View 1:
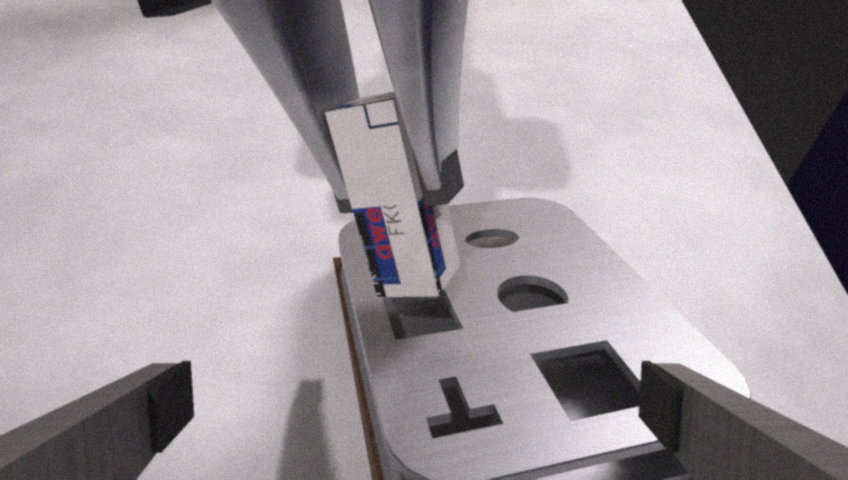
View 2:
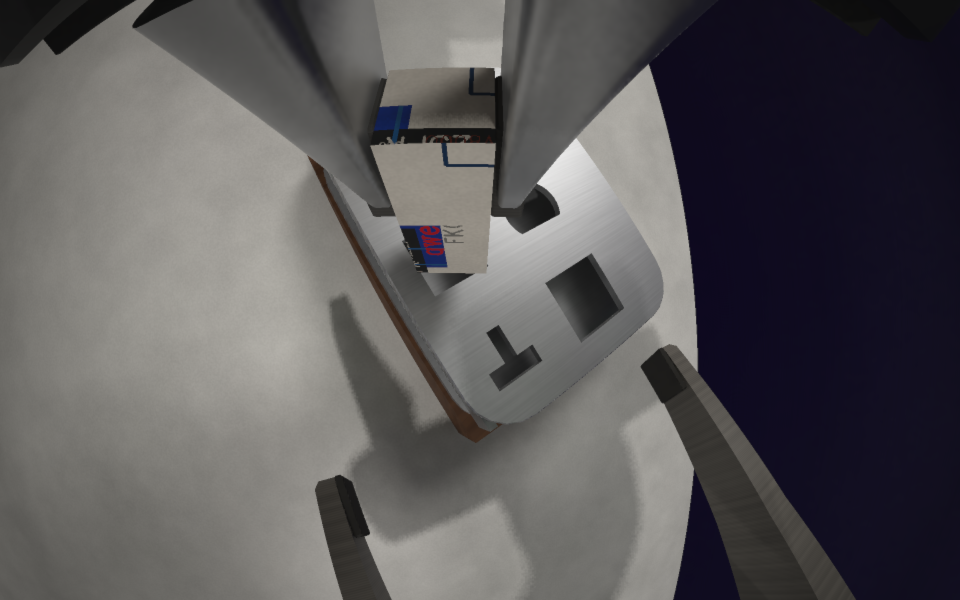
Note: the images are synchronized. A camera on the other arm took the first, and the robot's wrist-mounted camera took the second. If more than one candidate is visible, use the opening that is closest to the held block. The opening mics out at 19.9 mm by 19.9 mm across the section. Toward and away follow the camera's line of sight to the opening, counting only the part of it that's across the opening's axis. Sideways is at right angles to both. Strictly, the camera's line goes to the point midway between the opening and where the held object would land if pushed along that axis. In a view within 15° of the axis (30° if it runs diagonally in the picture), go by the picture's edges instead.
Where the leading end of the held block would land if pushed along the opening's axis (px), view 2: (444, 255)
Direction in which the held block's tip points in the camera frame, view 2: [-0.01, 0.30, 0.95]
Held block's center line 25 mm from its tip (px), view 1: (399, 198)
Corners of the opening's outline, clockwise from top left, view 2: (401, 241), (455, 214), (488, 266), (435, 296)
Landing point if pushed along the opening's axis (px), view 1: (419, 314)
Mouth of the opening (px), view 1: (421, 312)
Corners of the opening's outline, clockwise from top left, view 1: (382, 297), (444, 288), (463, 328), (395, 340)

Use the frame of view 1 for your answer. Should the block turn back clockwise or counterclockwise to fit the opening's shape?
counterclockwise

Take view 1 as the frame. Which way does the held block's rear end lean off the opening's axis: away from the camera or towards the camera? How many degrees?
10 degrees away
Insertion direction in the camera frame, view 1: [-0.01, 0.86, 0.52]
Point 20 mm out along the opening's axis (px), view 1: (421, 255)
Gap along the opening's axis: 12 mm

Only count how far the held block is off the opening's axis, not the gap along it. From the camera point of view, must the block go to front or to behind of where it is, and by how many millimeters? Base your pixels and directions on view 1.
To behind, 1 mm

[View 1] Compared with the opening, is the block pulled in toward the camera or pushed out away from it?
Pulled in

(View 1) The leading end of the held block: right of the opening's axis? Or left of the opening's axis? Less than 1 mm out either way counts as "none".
none

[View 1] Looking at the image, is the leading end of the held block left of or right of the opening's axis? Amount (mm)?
1 mm left

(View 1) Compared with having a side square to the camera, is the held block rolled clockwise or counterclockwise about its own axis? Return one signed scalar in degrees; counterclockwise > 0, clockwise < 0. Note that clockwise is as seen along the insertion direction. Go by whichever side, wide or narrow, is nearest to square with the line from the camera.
-28
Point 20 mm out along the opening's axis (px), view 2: (460, 228)
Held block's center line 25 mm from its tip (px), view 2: (447, 191)
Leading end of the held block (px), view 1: (419, 280)
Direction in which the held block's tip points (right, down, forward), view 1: [0.22, 0.91, 0.35]
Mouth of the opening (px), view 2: (445, 253)
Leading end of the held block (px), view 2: (453, 242)

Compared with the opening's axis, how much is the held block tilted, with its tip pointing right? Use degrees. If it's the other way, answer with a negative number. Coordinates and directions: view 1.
13

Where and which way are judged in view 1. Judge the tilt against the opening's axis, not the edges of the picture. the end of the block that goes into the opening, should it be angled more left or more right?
left

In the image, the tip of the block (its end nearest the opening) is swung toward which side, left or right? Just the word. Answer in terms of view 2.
right

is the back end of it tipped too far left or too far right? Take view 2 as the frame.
left
